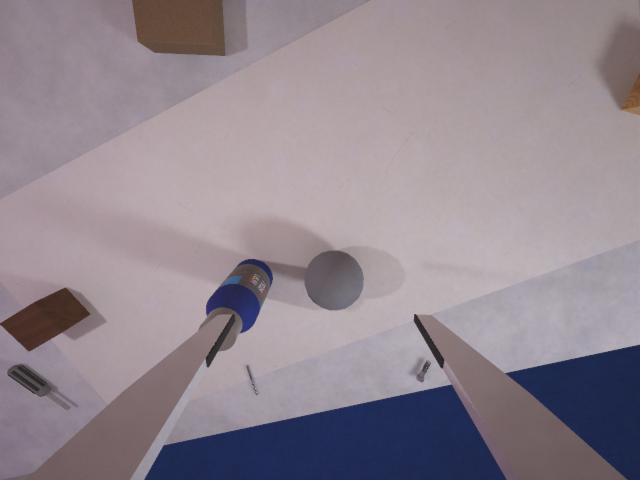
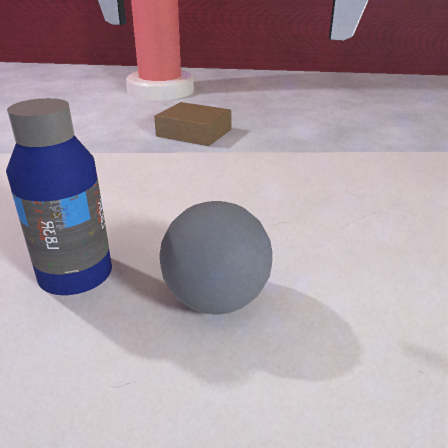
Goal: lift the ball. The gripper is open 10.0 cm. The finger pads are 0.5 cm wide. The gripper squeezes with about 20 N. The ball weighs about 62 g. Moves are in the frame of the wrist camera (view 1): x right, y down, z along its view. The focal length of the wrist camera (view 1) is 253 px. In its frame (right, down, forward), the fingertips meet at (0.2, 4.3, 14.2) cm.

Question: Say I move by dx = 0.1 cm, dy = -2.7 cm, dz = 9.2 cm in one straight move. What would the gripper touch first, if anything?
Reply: Nothing

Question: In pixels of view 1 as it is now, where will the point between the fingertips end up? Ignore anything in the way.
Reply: (323, 257)

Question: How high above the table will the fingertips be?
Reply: 3.7 cm
